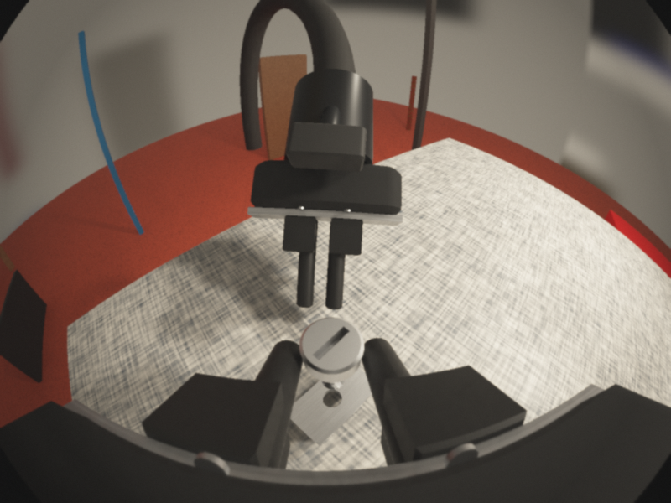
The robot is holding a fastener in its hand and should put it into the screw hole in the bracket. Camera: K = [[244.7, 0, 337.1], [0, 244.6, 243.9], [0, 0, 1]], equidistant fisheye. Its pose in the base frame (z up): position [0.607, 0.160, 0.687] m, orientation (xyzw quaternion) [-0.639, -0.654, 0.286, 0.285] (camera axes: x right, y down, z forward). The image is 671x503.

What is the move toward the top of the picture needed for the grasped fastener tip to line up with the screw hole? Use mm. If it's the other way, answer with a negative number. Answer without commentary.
-3.1

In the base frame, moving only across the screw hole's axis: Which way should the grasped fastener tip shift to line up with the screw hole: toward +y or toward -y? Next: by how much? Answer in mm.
-y, 0.7 mm

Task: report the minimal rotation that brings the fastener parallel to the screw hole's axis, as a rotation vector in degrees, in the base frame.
[0, 0, 0]
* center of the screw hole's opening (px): (332, 398)
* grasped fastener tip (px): (332, 379)
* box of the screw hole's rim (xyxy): [322, 389, 342, 407]
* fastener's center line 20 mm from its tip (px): (332, 367)
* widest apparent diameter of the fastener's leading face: 22 px
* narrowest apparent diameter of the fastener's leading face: 20 px
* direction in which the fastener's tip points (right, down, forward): [-0.01, 0.74, 0.67]
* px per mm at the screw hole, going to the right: 1.6
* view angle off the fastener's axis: 16 deg
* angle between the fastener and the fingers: 46 deg

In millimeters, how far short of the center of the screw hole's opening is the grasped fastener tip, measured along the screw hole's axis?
Can't tell exactly from nearly end-on: about 33 to 51 mm. A look from the side would help.
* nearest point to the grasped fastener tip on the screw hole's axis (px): (331, 385)
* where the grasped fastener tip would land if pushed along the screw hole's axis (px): (333, 394)
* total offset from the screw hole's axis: 3.1 mm
